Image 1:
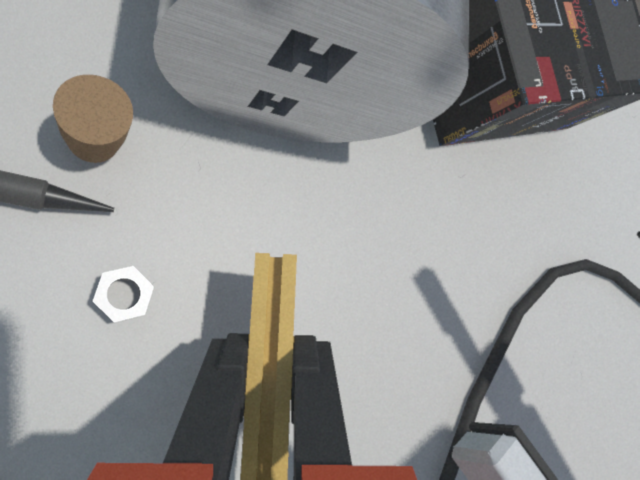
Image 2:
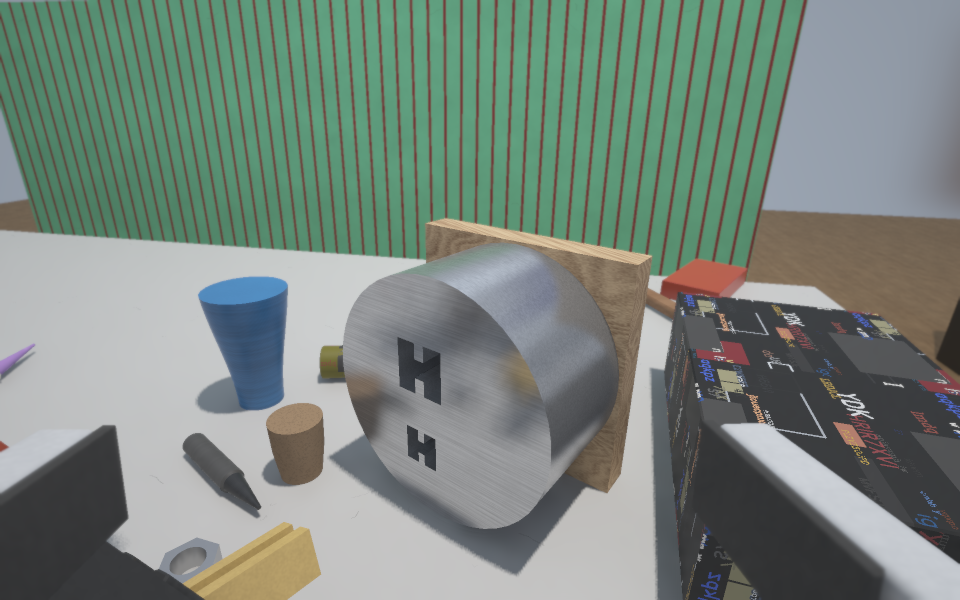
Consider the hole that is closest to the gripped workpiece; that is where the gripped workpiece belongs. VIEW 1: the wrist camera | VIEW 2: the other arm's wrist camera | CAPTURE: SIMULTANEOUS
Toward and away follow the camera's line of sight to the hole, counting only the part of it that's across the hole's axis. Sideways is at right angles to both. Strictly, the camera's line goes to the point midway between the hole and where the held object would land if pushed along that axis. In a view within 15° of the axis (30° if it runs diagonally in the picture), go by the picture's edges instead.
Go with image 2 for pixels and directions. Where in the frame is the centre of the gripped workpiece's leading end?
(302,547)

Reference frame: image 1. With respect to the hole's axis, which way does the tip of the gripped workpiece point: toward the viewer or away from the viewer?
Away

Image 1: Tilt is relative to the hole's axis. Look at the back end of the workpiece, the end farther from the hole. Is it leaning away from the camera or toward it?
Toward it

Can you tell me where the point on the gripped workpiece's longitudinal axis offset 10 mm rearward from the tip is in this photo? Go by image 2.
(268,570)

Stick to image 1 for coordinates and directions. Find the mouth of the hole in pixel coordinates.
(272,103)

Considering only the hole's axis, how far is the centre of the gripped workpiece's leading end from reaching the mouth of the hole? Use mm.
54 mm

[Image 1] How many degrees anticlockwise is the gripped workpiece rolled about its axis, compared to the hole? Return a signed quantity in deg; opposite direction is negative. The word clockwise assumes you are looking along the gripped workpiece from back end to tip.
21

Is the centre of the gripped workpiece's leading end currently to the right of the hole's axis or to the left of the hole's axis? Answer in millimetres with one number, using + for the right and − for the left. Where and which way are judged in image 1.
6

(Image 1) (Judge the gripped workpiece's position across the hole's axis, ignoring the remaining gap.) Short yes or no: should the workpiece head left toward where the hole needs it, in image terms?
Yes

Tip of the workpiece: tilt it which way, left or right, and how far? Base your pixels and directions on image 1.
2° to the right

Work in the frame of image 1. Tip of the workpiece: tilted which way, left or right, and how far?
2° to the left

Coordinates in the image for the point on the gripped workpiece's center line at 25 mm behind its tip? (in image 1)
(272,336)

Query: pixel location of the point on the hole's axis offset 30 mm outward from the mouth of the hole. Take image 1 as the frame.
(264,186)

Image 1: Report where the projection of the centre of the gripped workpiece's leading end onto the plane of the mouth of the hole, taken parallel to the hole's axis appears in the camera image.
(290,105)

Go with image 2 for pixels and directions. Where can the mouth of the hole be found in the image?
(421,447)

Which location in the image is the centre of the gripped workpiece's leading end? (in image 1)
(276,258)

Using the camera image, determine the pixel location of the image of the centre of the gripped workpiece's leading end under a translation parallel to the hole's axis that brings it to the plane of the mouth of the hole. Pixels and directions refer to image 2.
(432,448)

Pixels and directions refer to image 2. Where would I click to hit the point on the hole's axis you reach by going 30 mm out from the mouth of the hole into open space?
(357,495)
